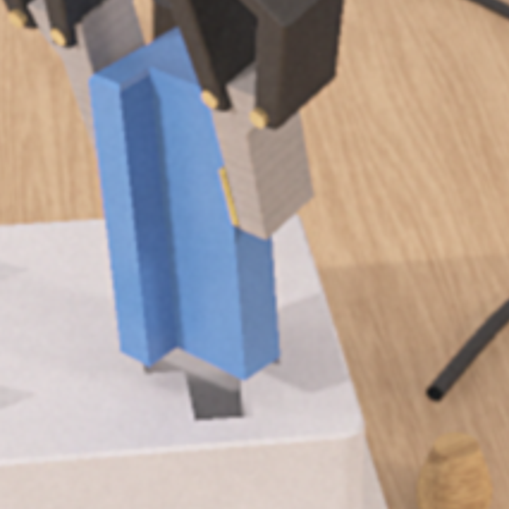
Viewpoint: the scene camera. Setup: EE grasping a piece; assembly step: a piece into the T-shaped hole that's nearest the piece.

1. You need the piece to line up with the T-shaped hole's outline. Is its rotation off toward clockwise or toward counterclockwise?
It's off toward counterclockwise.

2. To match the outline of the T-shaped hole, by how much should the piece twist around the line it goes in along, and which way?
Clockwise, 40.1°.

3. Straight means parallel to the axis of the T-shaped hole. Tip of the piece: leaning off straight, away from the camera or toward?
Away

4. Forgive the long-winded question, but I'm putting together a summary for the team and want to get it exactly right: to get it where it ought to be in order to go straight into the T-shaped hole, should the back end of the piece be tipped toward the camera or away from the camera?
Away

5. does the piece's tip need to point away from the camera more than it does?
no

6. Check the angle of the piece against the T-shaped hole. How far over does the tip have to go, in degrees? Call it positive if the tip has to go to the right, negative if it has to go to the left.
-3.5°
